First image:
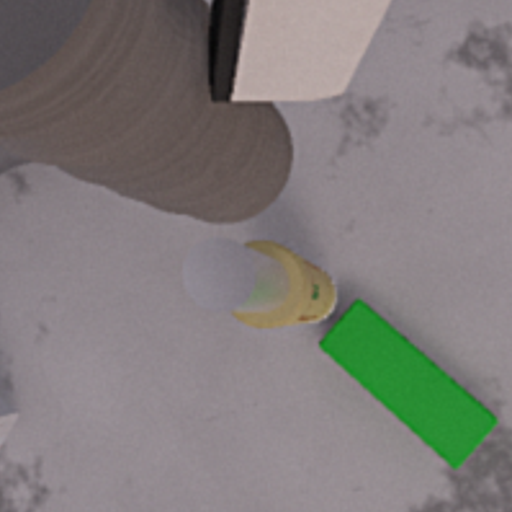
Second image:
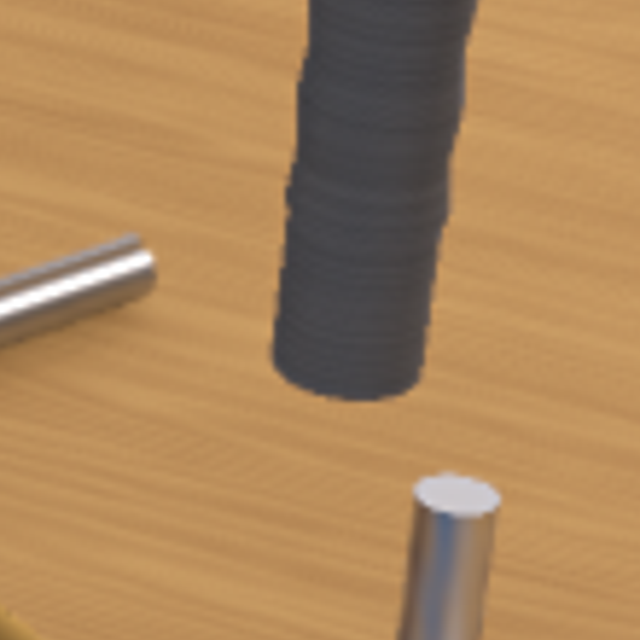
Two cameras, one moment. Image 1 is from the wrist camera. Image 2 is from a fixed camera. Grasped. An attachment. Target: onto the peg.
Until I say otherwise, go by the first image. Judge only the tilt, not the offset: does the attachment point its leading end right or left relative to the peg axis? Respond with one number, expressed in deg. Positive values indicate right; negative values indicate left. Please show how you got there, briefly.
Leading end at (222, 153)
50 mm back along its center line: (84, 47)
If it were straight, that would be at (109, 45)
The difference has a component of 24.7 px left
At about 14.75 px/mm, that's 24.7 / 14.75 = 1.7 mm
Its back end leans asin(1.7 / 50) = 2° that way, so its leading end points right
So: 2

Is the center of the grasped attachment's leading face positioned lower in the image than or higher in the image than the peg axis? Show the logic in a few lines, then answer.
Leading end at (222, 153), peg at (218, 274)
Gap along the axis ≈ 13.3 mm
Pushed straight on, it lands at (238, 168)
Its miss has a component of 105.0 px up in the image
Scale that way ≈ 8.36 px/mm
Offset = 105.0 / 8.36 = 12.6 mm
So: Higher
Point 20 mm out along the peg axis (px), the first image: (189, 267)
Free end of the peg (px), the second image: (457, 494)
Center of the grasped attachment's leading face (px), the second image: (346, 366)
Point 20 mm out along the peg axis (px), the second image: (480, 317)
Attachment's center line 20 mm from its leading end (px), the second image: (369, 187)
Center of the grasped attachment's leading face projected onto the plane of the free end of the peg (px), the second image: (332, 484)

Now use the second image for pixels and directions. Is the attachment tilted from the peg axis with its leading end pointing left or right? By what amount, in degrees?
1° left
